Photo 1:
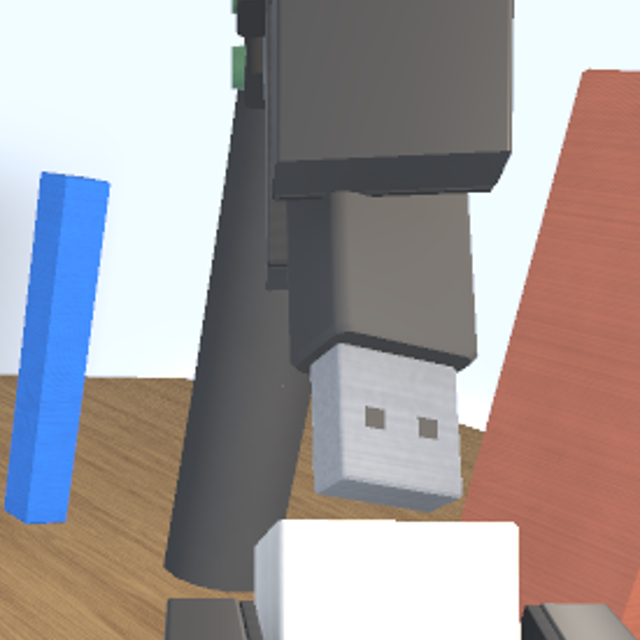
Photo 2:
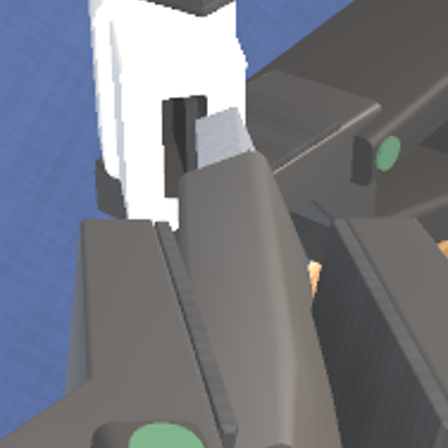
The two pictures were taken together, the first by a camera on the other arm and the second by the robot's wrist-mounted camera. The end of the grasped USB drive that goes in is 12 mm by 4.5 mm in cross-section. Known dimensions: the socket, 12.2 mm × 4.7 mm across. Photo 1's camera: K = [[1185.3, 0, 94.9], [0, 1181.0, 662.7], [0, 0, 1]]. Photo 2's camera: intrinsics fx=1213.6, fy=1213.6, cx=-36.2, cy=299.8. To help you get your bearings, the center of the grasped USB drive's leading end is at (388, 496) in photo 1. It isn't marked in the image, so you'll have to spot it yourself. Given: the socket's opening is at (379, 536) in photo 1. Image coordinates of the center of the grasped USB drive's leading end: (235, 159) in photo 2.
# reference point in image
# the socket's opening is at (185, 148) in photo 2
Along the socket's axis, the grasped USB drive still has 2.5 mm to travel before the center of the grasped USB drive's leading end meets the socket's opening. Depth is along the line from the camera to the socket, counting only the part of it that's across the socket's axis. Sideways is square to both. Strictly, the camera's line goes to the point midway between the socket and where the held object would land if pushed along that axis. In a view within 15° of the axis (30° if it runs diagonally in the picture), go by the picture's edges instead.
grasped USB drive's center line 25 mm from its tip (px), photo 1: (377, 229)
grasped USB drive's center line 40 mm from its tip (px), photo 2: (264, 411)
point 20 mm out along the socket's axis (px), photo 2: (215, 252)
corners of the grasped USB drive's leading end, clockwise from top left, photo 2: (194, 119), (236, 103), (275, 197), (234, 211)
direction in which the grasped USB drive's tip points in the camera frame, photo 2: [0.12, -0.59, 0.80]
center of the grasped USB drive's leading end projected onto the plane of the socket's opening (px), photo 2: (231, 147)
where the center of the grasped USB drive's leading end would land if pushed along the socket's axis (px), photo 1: (388, 524)
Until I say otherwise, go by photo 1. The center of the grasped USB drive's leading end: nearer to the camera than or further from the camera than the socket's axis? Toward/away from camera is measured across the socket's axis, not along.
nearer
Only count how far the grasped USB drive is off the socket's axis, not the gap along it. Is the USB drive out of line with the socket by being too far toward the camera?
Yes
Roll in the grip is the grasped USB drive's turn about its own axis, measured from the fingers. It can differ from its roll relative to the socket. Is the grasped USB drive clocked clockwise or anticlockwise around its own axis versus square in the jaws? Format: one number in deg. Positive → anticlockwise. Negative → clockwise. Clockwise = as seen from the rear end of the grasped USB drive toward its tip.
28
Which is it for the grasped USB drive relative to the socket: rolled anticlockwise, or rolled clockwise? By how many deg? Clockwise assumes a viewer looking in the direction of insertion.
anticlockwise, 20°
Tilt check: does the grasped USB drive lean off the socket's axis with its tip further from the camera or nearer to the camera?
nearer
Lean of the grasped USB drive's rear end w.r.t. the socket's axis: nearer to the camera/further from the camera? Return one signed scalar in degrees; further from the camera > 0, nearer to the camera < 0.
7
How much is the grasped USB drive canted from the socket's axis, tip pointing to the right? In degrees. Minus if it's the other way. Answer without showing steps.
1
